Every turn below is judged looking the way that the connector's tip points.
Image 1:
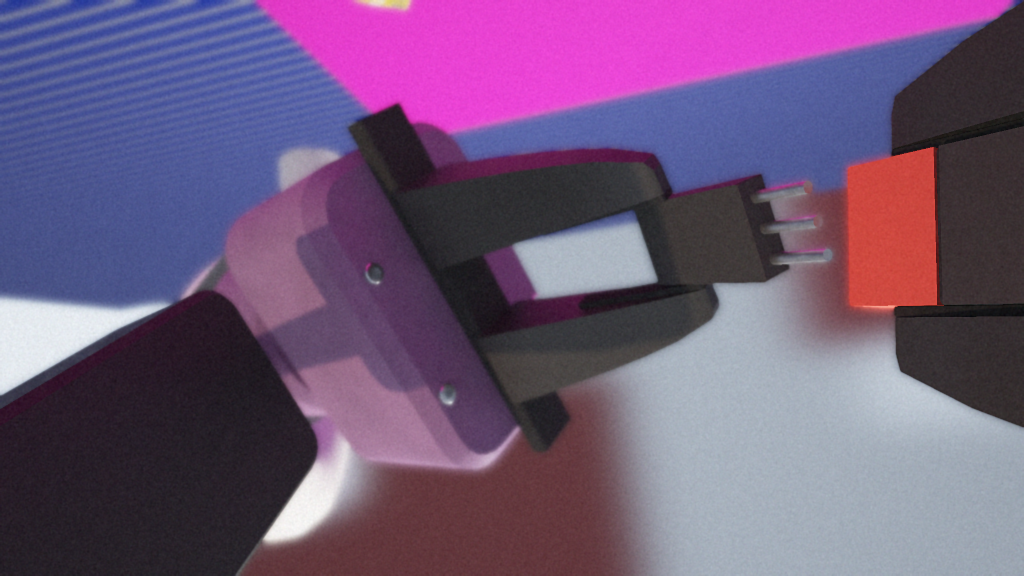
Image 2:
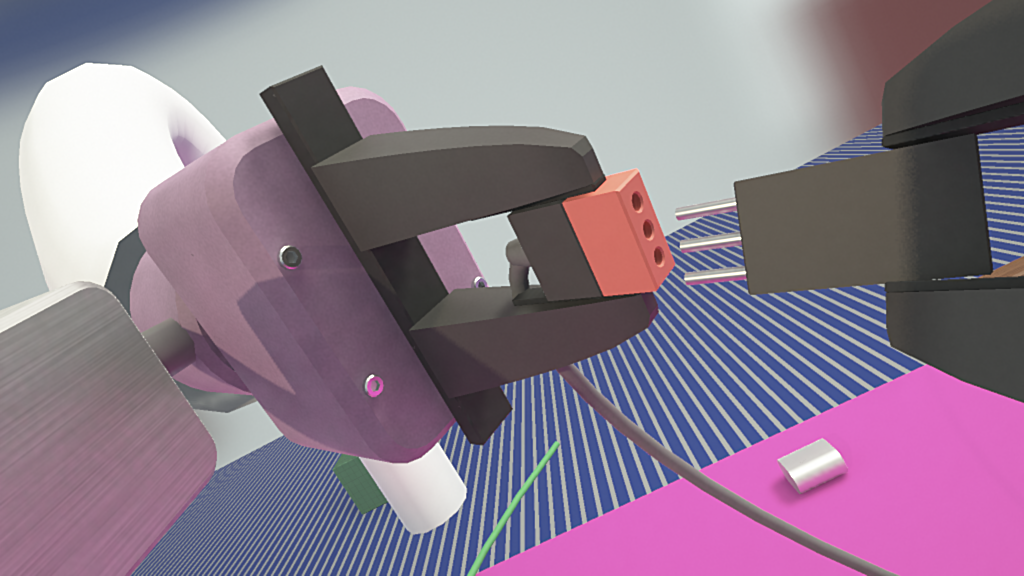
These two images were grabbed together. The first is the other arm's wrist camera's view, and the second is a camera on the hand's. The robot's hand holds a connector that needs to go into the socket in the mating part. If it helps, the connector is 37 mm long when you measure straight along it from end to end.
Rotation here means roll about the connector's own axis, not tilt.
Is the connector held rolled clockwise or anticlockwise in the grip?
anticlockwise

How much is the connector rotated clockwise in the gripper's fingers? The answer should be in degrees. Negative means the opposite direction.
-9.6
